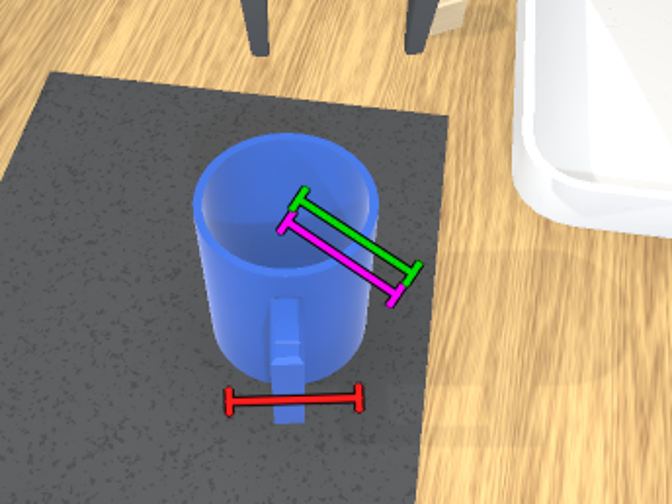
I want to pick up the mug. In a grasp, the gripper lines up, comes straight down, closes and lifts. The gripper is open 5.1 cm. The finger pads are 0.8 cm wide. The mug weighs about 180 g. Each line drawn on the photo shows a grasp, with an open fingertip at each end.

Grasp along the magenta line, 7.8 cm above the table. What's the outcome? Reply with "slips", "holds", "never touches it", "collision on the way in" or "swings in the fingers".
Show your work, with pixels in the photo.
Open fingertips: (287, 221) and (396, 294)
Way in: clear.
The fingers overlap it by 0.3 cm from their tips.
Width at the pads: 0.4 cm
Once gripped, the pads press on it about 5° from head-on.
Weight: about 180 g
Center of mass: (288, 284), 2.8 cm horizontally from the middle of where it's gripped
The pads can hold that.
Answer: holds
